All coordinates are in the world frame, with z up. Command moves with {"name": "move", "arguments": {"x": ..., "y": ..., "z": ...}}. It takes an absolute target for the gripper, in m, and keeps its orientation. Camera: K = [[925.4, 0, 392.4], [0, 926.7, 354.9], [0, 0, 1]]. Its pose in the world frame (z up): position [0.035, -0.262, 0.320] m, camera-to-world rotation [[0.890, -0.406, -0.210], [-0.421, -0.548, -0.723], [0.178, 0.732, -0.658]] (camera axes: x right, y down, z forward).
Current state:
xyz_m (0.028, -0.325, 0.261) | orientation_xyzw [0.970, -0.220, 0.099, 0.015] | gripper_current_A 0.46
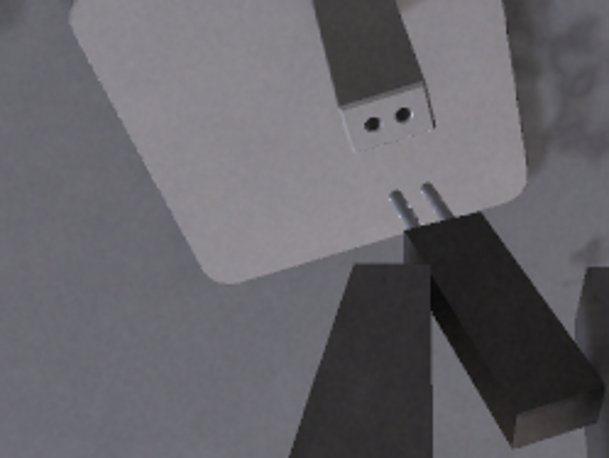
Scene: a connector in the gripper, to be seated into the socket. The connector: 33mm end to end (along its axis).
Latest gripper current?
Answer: 0.46 A
